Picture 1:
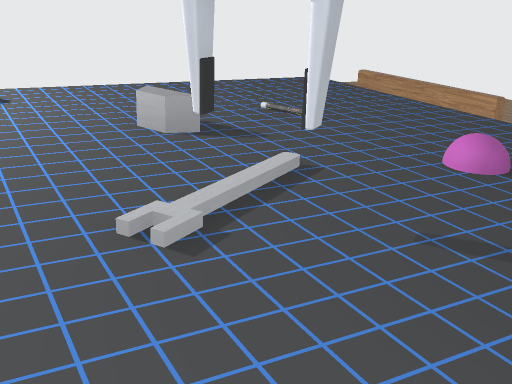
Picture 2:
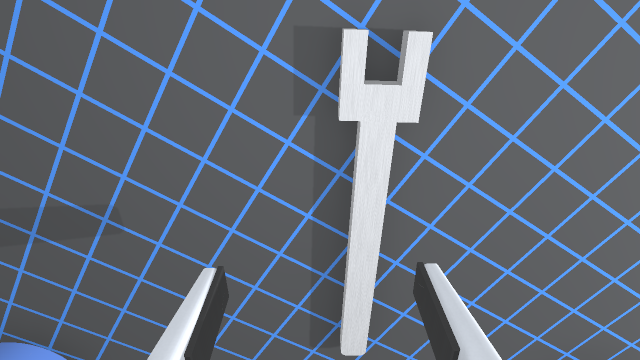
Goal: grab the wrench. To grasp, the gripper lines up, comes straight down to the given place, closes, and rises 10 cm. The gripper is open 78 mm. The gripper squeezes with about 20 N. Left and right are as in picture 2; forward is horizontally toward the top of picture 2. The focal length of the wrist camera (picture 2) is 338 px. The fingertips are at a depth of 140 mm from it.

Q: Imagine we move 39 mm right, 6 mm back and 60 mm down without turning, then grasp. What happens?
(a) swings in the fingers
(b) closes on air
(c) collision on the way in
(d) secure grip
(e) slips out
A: d

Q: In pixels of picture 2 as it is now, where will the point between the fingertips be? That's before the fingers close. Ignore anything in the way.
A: (385, 214)

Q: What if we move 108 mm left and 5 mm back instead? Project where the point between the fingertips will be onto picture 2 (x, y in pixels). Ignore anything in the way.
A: (63, 291)

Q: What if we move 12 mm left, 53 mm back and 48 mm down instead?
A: (299, 289)

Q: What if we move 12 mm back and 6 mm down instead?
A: (320, 289)

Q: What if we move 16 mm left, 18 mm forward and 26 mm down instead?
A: (286, 210)

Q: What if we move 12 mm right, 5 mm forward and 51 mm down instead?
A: (342, 206)

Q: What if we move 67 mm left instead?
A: (158, 280)

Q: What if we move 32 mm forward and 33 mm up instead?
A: (322, 275)
